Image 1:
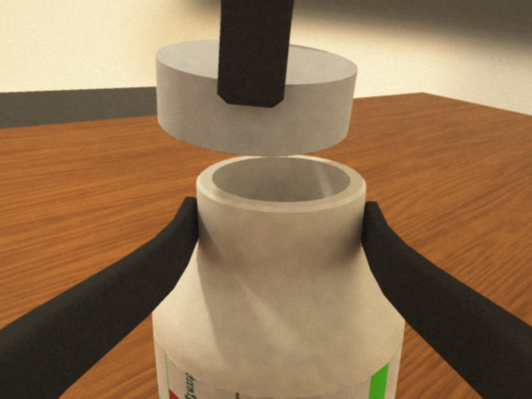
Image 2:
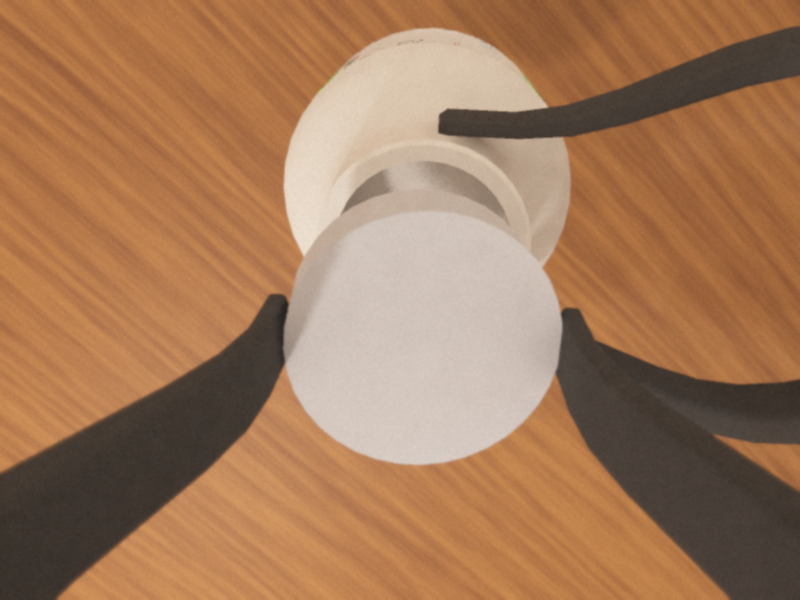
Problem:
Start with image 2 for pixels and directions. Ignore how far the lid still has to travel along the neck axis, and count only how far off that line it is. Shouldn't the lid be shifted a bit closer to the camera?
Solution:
Yes
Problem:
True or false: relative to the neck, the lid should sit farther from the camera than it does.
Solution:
False
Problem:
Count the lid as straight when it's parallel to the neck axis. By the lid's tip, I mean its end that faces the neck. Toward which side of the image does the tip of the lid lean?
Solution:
Left
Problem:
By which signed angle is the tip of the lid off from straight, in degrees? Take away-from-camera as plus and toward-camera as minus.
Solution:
+4°
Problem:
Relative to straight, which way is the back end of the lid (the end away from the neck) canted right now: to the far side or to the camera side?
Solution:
Camera side
